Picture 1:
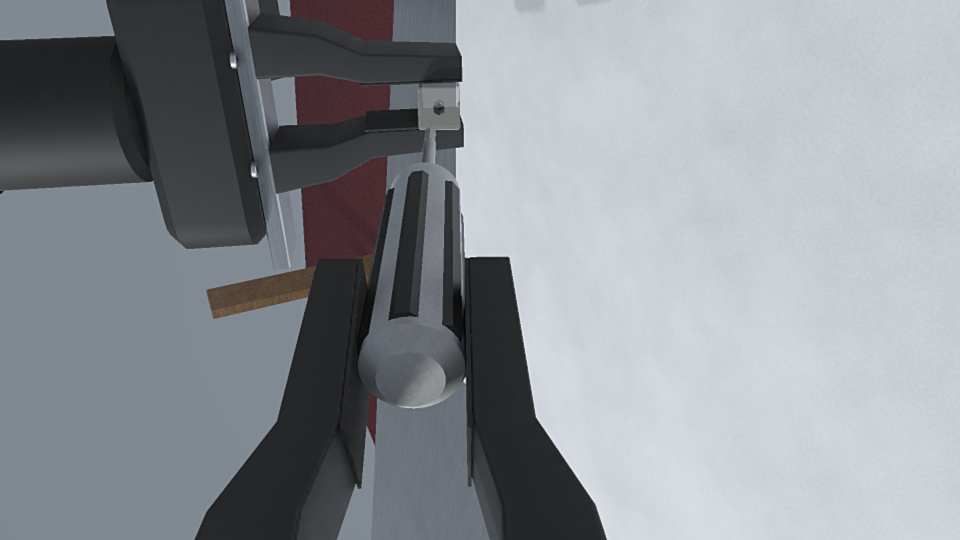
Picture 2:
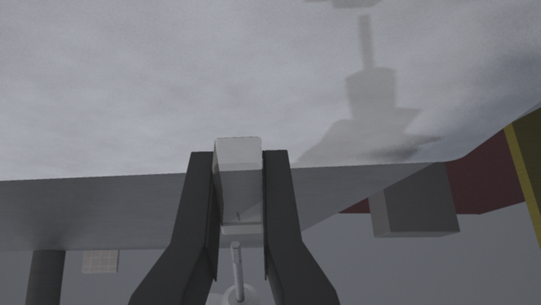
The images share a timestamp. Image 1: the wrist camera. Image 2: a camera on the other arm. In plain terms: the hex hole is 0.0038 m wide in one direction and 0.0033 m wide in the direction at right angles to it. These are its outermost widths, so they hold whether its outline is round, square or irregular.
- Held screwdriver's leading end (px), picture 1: [430, 132]
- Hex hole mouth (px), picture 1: [439, 109]
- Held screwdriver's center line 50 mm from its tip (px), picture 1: [424, 205]
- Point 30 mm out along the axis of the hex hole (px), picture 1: [436, 141]
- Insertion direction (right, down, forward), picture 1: [-0.02, -0.49, 0.87]
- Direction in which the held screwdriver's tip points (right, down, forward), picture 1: [-0.03, -0.50, 0.86]
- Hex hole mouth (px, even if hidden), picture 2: [243, 218]
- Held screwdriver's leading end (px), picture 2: [235, 244]
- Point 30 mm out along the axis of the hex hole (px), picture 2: [247, 264]
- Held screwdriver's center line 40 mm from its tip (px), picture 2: [240, 297]
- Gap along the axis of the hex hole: 0.0118 m
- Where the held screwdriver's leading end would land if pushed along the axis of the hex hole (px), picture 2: [232, 224]
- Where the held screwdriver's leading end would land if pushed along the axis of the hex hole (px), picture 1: [431, 120]

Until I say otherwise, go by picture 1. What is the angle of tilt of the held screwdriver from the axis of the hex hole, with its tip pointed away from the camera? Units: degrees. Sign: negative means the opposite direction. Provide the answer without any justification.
-1

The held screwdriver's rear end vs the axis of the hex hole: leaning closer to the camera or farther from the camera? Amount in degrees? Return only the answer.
Farther, 1 degree

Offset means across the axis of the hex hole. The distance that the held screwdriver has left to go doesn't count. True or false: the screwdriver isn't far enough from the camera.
False

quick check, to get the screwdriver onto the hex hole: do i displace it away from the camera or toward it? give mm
toward the camera, 3.7 mm
